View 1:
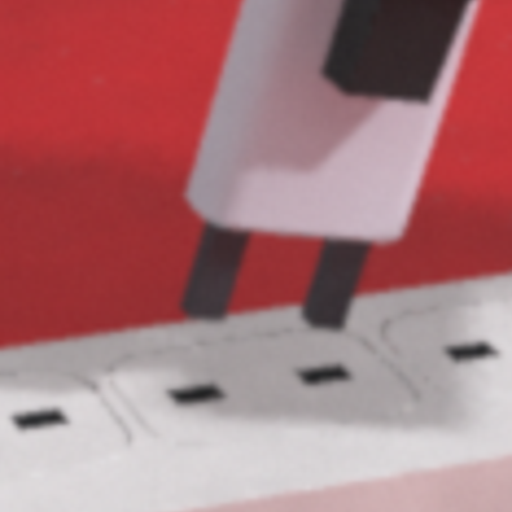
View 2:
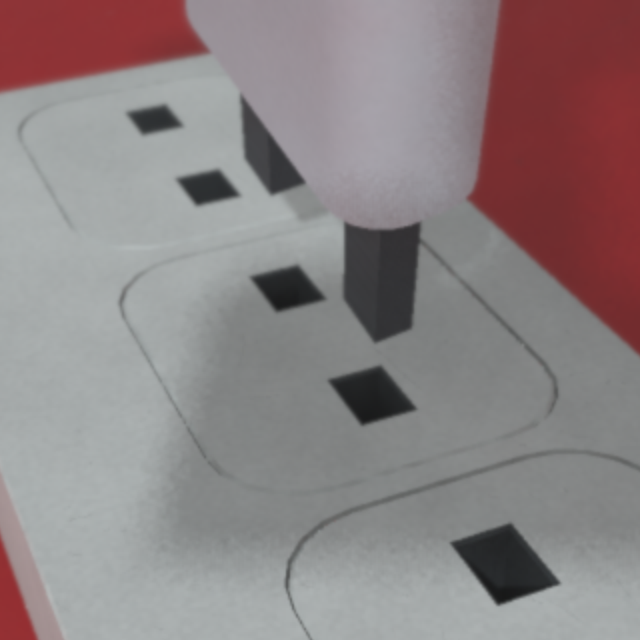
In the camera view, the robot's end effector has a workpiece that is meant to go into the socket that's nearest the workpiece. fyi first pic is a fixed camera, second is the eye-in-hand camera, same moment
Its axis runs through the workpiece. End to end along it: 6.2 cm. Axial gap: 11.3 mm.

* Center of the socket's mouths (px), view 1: (260, 384)
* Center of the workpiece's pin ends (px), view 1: (261, 320)
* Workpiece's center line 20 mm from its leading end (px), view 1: (297, 207)
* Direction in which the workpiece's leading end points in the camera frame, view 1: [-0.26, 0.87, 0.41]
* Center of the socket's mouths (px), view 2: (327, 338)
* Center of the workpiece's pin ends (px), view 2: (323, 242)
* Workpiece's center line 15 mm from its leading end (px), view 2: (323, 122)
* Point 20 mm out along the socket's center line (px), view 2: (322, 161)
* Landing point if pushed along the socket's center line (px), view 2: (326, 338)
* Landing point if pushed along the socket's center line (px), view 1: (260, 384)
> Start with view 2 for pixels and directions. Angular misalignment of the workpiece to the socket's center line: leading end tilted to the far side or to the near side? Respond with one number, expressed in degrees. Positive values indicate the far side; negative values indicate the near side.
15
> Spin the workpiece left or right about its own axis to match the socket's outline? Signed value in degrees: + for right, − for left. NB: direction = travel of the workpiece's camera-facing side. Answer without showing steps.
-4
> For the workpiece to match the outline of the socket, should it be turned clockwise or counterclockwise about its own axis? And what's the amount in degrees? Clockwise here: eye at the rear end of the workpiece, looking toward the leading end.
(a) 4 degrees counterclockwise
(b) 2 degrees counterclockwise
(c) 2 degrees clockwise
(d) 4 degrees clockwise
d
